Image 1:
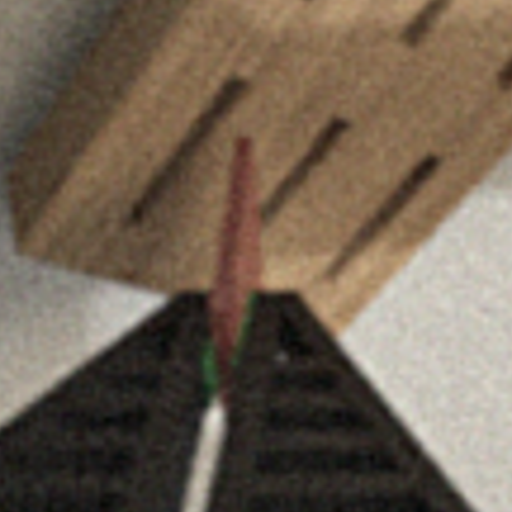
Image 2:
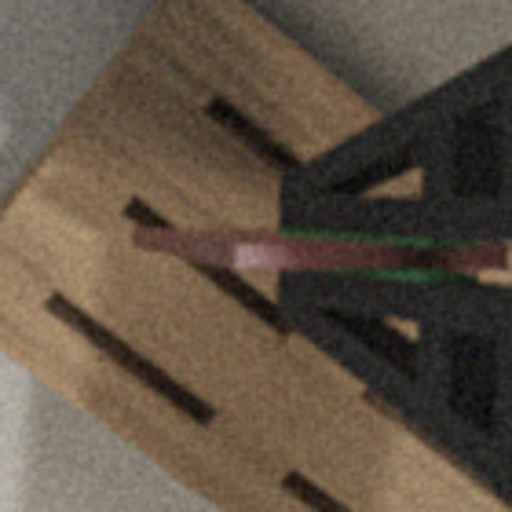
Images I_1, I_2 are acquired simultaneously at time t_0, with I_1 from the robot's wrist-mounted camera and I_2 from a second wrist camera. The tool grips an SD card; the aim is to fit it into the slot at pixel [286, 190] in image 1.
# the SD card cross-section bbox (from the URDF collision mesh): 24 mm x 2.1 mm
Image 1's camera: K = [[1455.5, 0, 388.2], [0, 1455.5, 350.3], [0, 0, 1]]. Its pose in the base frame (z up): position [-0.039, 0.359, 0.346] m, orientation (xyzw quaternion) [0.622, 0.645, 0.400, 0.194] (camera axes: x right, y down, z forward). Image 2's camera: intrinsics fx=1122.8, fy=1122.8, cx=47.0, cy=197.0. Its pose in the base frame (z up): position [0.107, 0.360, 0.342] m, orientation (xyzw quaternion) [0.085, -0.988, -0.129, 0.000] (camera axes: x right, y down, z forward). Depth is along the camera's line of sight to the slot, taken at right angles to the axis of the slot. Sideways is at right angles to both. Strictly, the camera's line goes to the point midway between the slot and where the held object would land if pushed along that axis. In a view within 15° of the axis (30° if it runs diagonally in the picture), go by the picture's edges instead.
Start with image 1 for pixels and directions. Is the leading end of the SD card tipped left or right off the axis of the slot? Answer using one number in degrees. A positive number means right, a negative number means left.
12
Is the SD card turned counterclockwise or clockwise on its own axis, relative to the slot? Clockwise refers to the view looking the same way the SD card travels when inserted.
Counterclockwise
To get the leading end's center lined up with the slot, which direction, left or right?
Right
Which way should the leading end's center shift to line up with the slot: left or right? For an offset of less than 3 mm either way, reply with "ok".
Right
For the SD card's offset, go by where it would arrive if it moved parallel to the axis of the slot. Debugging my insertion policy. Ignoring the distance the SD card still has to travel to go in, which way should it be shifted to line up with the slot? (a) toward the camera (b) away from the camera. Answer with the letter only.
b
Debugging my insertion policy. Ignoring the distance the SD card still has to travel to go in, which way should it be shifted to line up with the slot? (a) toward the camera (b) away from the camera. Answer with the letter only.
b
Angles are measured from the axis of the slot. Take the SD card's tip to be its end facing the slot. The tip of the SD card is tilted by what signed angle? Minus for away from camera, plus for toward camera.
-13°
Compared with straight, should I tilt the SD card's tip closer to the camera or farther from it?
Closer to the camera.
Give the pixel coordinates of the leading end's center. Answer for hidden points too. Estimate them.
[251, 220]
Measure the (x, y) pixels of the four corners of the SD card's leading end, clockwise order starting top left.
[235, 134], [254, 134], [265, 300], [248, 300]
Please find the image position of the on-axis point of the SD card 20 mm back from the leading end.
[237, 327]
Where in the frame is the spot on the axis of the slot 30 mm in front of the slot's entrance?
[341, 377]
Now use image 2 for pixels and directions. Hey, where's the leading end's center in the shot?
[239, 238]
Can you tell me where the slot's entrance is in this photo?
[210, 267]
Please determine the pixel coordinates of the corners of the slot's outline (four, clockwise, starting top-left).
[134, 195], [298, 321], [283, 338], [119, 212]
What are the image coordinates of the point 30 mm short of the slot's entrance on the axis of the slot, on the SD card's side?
[250, 374]
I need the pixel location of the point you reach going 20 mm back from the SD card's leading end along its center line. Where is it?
[315, 248]
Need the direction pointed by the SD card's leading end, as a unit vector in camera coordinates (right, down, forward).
[-0.18, -0.01, 0.98]
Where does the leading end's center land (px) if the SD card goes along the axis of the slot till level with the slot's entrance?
[231, 222]
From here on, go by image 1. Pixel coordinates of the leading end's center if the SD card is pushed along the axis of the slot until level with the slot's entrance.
[241, 185]
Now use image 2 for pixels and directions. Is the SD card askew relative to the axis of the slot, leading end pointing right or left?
Left
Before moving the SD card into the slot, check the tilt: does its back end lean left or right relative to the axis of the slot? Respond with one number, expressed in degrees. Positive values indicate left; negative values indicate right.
-16
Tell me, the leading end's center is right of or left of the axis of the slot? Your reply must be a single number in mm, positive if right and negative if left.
4.3
